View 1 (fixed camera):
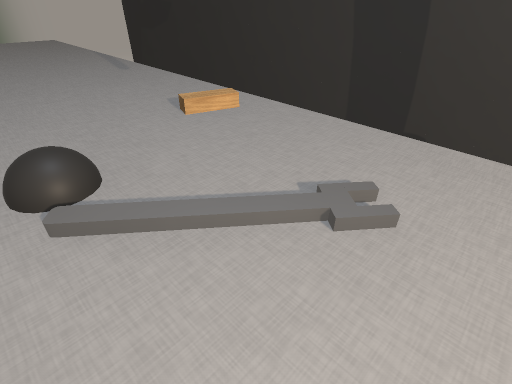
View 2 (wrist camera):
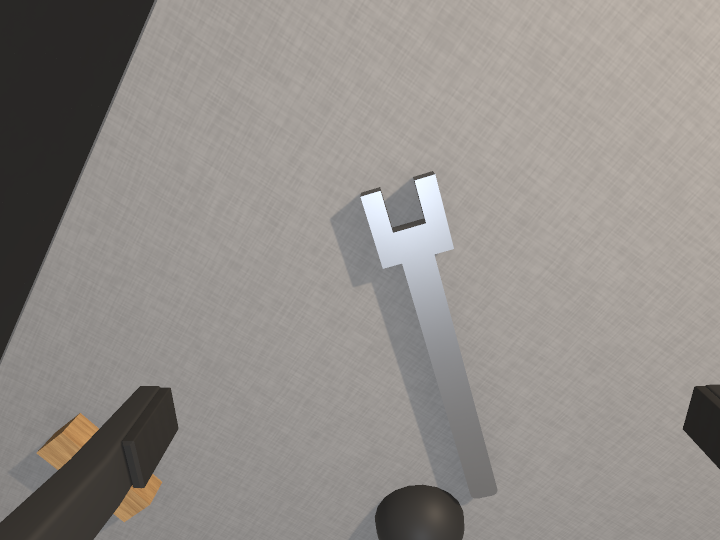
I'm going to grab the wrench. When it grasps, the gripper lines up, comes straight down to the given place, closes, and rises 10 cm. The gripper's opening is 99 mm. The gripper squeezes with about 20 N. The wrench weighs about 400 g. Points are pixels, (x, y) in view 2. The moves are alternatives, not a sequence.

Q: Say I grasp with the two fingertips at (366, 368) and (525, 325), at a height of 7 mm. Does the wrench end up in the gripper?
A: Yes

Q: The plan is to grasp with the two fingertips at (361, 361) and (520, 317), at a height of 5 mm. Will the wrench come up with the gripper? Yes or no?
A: Yes

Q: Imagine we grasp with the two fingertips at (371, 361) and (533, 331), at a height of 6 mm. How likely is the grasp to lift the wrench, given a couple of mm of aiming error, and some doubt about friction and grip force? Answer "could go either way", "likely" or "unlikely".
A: likely
